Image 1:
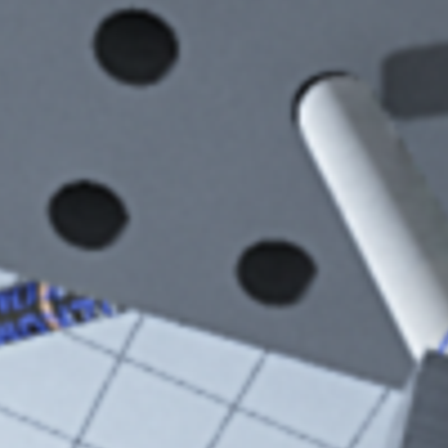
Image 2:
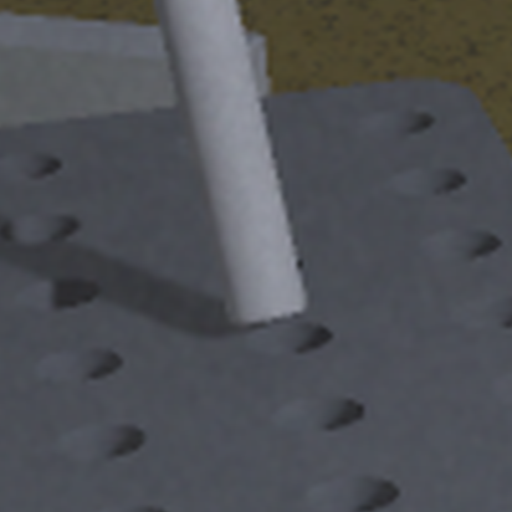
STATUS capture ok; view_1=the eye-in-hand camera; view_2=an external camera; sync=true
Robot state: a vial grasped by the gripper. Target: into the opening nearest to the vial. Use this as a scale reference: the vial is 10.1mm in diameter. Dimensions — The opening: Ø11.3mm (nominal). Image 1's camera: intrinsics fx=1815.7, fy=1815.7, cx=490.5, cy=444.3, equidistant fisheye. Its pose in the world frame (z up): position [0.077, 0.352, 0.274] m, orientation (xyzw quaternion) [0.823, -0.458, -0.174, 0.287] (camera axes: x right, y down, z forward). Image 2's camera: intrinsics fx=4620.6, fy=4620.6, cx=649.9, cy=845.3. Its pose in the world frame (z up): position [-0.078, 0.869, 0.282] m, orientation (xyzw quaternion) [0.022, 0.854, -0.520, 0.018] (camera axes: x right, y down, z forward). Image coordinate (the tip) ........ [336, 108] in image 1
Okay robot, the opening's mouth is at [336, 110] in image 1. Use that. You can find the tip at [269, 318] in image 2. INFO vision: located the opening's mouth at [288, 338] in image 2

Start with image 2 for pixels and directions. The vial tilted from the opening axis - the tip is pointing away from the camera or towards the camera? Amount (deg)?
Towards, 19 deg
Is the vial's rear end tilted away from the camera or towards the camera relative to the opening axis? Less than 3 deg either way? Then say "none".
Away
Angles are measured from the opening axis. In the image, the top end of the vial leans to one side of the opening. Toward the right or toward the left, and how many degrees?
Toward the left, 8°
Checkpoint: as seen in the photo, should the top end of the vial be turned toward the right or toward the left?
right
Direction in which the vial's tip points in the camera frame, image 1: [-0.32, -0.61, 0.72]
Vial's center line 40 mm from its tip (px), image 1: [430, 281]
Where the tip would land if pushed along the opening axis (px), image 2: [271, 341]
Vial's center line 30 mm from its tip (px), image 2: [214, 84]
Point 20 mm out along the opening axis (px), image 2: [273, 189]
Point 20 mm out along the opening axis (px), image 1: [320, 191]
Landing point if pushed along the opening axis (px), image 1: [339, 96]
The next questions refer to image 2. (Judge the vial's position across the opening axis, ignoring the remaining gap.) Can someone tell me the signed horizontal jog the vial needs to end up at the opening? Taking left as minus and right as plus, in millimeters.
+2 mm
